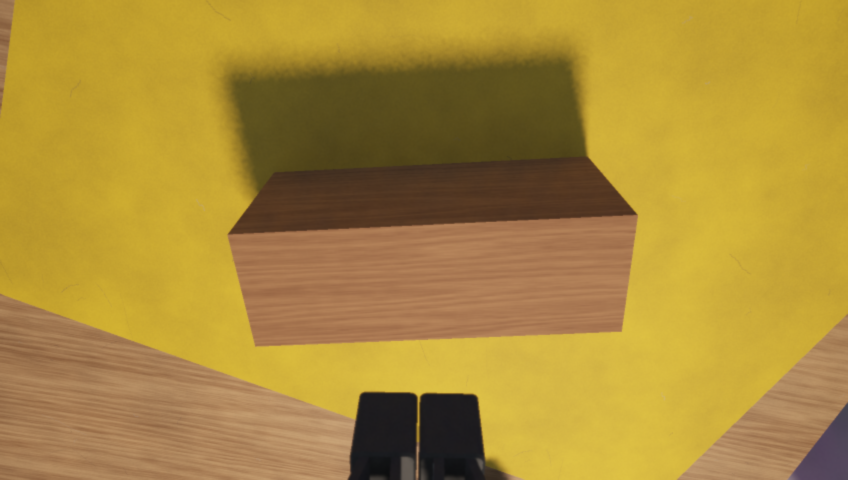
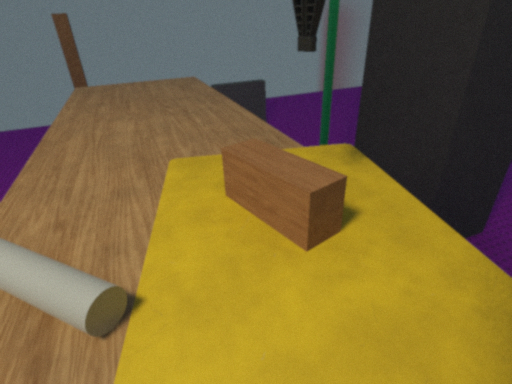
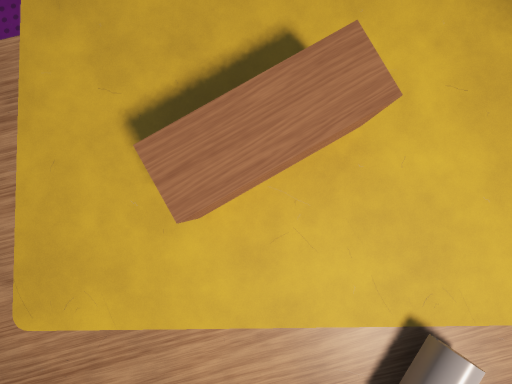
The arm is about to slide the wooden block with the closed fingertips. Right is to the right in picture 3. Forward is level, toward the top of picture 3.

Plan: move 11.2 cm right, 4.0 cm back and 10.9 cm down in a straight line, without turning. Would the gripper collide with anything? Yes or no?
No
